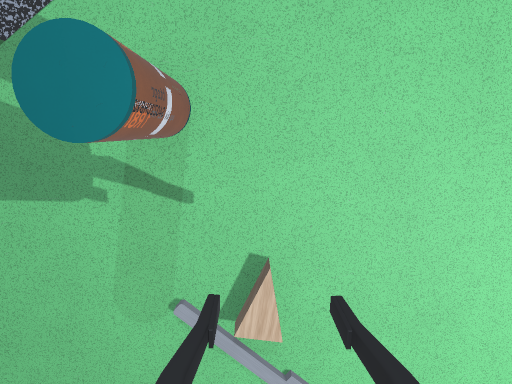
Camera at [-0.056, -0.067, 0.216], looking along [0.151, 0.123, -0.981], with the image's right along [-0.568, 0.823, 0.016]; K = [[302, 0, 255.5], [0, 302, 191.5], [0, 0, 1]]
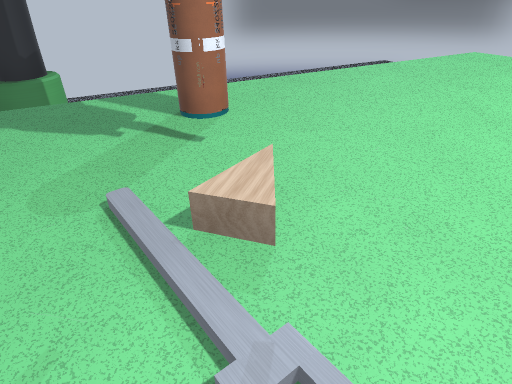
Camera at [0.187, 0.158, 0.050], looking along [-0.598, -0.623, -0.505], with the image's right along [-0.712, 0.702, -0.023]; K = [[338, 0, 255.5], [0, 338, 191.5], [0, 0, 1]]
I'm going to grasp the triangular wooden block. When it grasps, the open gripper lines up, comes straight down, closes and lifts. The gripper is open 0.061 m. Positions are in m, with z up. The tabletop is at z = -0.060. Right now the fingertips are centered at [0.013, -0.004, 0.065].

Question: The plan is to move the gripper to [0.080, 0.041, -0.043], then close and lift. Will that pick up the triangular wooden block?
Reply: Yes.
